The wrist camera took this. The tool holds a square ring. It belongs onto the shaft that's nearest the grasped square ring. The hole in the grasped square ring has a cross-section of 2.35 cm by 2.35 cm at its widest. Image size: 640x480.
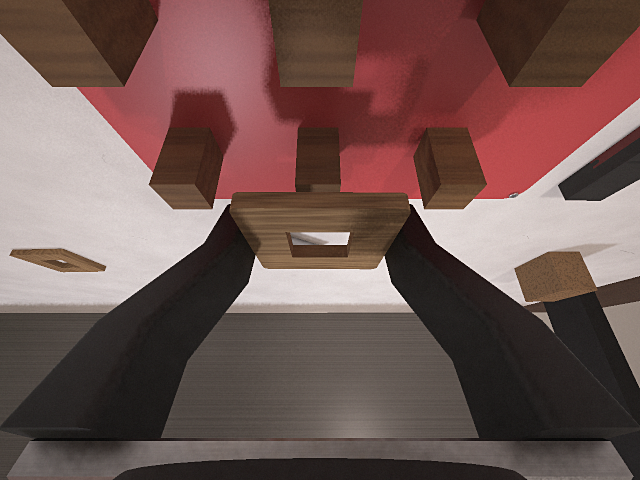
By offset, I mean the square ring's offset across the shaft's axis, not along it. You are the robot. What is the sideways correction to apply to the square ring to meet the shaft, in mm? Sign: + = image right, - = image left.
-0.8 mm

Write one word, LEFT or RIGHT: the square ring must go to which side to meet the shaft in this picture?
LEFT
